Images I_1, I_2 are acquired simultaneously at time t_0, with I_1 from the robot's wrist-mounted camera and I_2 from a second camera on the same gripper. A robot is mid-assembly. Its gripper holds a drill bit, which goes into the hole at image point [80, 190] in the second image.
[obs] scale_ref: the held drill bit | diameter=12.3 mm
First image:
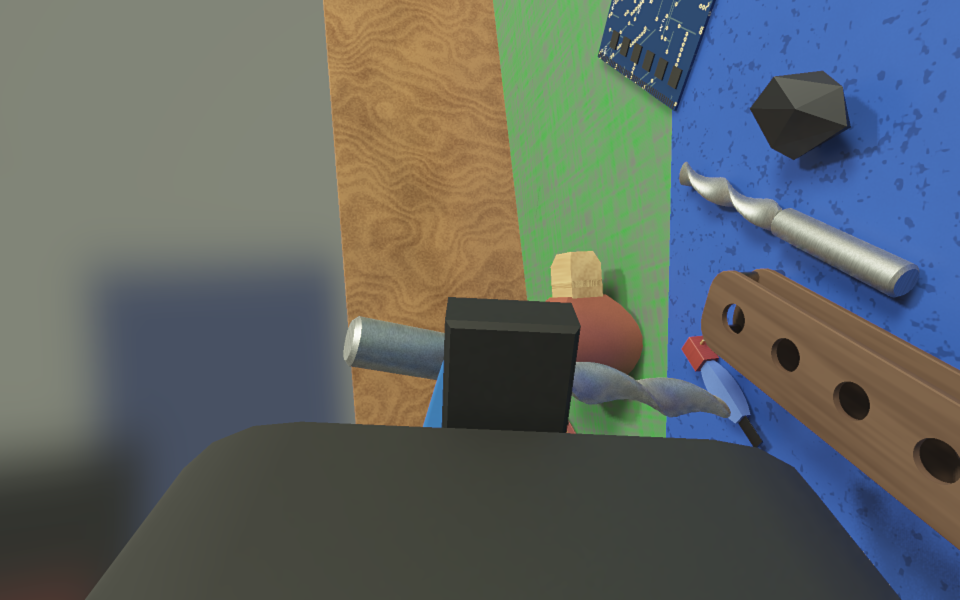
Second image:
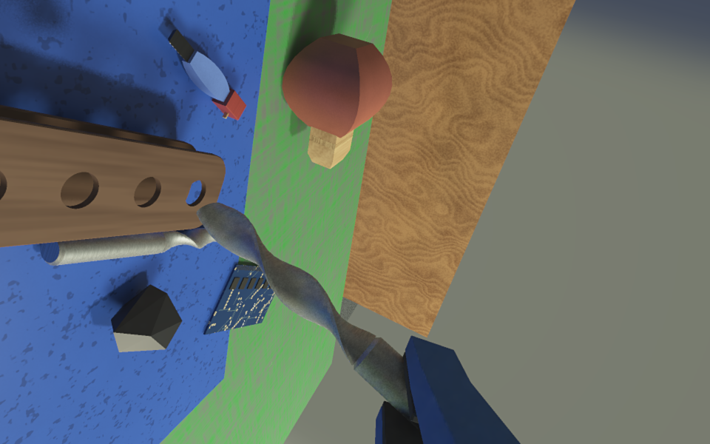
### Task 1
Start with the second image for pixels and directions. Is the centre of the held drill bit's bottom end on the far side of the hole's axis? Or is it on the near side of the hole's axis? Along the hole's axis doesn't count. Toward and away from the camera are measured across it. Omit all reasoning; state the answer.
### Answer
Far side

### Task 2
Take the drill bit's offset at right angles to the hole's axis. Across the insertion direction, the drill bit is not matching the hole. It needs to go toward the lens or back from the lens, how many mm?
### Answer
Toward the lens, 12 mm.

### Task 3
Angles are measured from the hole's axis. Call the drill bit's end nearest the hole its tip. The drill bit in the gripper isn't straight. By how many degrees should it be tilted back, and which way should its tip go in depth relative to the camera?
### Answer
7°, tip away from the camera

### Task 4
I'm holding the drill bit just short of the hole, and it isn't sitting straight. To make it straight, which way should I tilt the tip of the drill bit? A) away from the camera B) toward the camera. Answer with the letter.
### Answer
A

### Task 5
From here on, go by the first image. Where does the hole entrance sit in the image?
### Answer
[850, 401]

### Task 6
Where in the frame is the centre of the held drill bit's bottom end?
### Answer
[717, 405]

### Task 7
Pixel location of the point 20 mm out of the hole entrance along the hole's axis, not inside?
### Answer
[801, 409]

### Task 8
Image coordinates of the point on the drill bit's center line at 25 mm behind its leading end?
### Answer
[658, 395]

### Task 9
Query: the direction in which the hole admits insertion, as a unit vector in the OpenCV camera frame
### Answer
[0.95, -0.07, 0.29]

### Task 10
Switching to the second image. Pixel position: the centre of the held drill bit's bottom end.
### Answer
[210, 209]

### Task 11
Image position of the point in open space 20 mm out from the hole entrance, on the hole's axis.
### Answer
[127, 214]

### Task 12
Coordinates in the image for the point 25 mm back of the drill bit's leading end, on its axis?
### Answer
[264, 258]

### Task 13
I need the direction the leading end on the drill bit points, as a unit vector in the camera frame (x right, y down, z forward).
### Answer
[-0.75, -0.63, 0.18]

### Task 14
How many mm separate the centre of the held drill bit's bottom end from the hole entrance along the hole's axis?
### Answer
36 mm

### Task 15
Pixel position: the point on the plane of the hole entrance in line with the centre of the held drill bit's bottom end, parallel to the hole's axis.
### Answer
[127, 170]

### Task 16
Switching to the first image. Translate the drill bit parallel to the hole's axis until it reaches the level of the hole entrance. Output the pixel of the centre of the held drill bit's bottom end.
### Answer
[803, 393]

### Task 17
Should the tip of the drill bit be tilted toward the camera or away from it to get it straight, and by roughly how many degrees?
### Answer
Toward the camera, 11°

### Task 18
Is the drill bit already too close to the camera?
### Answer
No

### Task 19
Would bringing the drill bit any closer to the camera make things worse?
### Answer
No
